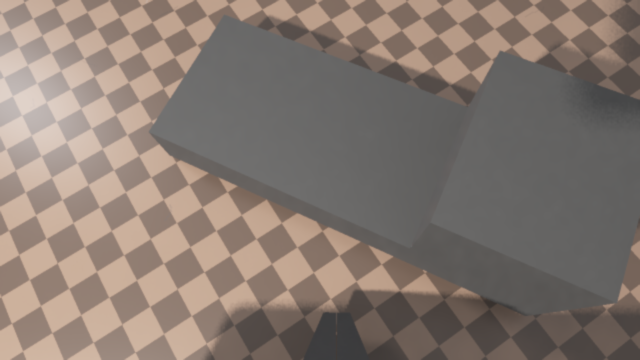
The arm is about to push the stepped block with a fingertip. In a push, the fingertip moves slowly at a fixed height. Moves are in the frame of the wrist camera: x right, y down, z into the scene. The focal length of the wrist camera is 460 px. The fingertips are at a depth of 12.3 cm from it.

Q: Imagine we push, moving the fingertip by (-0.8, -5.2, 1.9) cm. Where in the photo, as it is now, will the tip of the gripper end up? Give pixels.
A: (309, 131)

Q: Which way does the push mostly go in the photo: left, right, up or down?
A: up

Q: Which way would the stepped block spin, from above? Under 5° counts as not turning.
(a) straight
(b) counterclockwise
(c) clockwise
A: c

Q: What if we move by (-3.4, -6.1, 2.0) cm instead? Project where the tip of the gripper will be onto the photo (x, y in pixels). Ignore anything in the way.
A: (225, 103)

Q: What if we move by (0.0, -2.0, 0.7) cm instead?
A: (335, 240)

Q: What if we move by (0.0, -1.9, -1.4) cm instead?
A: (338, 256)

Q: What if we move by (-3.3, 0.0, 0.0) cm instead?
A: (211, 318)
